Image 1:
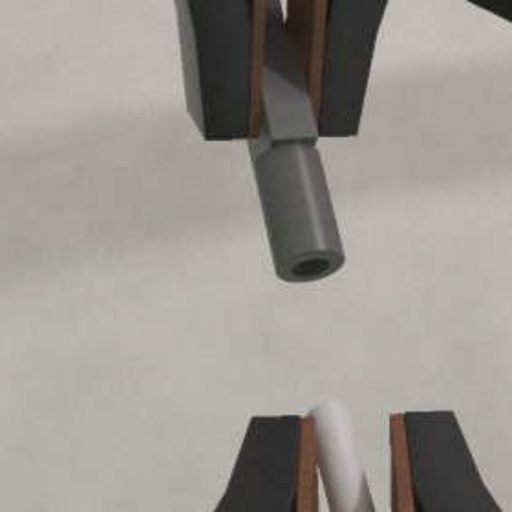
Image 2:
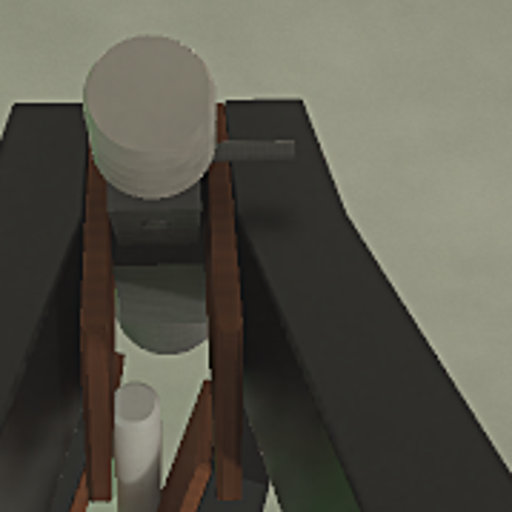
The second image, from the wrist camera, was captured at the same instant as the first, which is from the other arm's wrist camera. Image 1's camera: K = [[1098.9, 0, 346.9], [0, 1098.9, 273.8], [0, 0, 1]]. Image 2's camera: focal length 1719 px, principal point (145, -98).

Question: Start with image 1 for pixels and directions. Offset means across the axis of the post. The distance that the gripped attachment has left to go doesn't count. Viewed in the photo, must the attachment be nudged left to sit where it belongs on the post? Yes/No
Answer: Yes

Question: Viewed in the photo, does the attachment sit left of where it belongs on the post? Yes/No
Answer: No

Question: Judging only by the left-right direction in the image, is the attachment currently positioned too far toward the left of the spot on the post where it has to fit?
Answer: No

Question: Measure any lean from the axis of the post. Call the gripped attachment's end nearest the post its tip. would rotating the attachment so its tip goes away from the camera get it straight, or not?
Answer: no

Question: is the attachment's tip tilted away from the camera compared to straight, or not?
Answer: yes

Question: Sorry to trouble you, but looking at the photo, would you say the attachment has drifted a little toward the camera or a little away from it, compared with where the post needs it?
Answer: away

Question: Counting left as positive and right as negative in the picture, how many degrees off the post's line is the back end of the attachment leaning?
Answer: -3°

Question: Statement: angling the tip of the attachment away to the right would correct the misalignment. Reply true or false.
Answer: true

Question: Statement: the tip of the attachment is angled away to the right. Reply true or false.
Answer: false
